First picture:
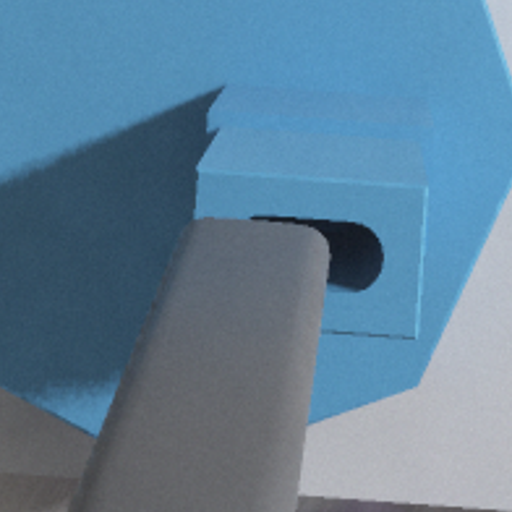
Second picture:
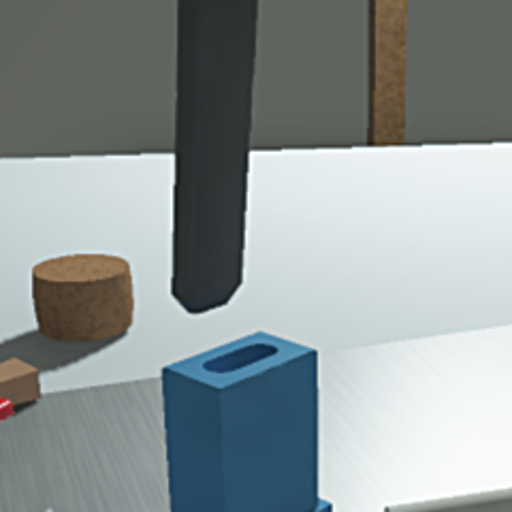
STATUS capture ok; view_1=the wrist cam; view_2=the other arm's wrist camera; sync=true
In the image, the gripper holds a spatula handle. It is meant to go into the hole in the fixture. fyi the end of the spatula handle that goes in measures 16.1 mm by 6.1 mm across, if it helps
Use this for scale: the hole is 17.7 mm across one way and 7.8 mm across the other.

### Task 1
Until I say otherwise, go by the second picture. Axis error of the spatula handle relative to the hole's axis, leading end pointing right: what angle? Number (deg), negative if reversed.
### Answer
-5

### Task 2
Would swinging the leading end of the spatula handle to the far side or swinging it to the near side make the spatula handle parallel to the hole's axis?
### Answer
near side

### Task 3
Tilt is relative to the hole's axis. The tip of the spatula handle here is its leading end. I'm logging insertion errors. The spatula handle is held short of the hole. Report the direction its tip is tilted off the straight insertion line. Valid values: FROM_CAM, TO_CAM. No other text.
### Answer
FROM_CAM

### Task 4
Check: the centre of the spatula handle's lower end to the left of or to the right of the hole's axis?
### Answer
left

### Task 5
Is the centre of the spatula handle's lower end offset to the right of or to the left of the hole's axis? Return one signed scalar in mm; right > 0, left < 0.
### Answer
-6.2
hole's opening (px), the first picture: [306, 254]
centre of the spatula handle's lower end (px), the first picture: [256, 237]
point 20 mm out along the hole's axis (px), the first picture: [299, 294]
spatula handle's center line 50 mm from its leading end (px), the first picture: [198, 455]
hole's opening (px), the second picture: [241, 357]
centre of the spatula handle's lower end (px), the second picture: [206, 306]
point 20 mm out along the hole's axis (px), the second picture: [237, 261]
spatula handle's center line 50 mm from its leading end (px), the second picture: [217, 46]
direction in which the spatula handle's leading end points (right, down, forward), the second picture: [-0.12, 0.89, 0.43]
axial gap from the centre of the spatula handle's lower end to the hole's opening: 11.5 mm
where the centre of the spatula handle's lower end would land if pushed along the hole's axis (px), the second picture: [209, 360]
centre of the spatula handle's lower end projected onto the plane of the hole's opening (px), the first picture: [263, 217]

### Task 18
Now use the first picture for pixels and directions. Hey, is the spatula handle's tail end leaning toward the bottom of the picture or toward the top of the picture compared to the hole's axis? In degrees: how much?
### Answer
down, 8 deg

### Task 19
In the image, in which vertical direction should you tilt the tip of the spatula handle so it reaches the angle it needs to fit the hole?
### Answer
Down
